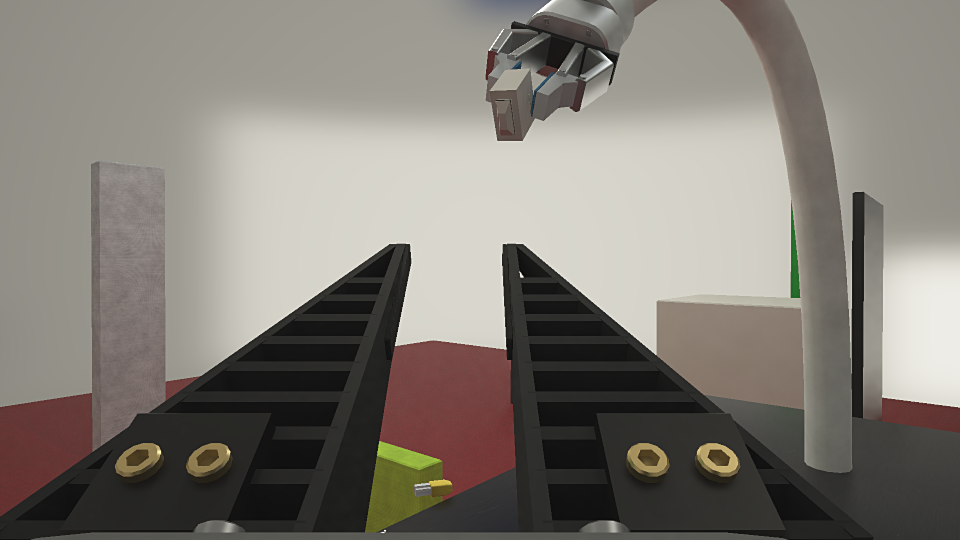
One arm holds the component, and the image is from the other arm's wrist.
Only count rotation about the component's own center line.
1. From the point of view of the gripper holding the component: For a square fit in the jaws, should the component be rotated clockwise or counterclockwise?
Counterclockwise
